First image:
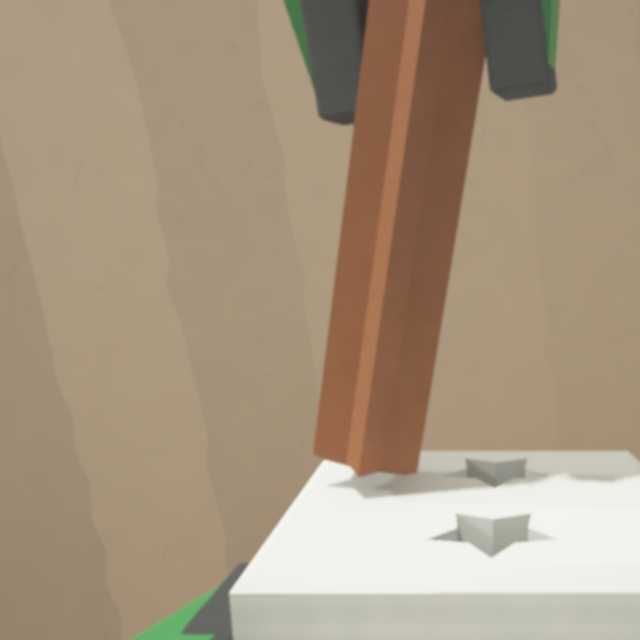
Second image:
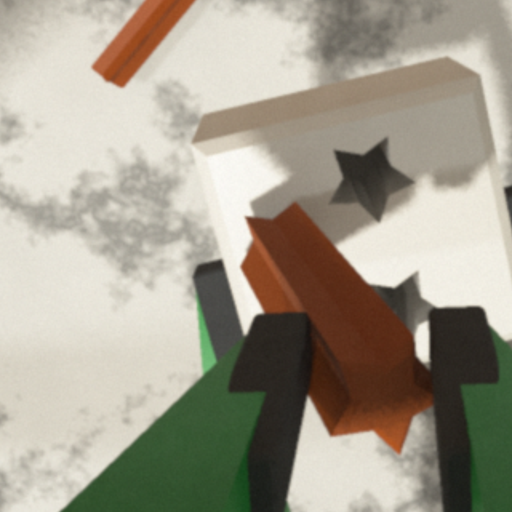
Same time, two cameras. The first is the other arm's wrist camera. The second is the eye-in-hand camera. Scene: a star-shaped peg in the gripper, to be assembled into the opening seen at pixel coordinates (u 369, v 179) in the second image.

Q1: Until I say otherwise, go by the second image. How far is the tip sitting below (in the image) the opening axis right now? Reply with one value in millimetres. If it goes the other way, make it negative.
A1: 9.2
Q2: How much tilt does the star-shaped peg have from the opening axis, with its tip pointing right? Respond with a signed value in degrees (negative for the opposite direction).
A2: -11
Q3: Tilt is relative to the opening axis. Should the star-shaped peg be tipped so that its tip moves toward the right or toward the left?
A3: Its tip should move toward the right.
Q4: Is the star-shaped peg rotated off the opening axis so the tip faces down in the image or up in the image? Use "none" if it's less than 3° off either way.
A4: none
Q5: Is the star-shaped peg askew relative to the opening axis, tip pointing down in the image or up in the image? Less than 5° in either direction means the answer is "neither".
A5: neither
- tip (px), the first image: (367, 463)
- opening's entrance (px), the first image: (495, 470)
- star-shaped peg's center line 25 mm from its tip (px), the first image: (393, 282)
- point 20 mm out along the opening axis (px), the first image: (495, 332)
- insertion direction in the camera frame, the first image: [0.00, 0.97, 0.26]
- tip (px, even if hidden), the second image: (276, 240)
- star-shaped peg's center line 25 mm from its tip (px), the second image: (311, 290)
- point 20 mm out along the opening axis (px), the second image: (382, 209)
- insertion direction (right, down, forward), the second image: [-0.15, -0.22, 0.96]
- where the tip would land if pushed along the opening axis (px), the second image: (276, 235)
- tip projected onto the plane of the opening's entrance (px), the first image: (368, 483)
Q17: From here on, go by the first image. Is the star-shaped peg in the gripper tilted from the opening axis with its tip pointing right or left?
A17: left
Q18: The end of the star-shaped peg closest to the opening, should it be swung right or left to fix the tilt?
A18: It should be swung right.
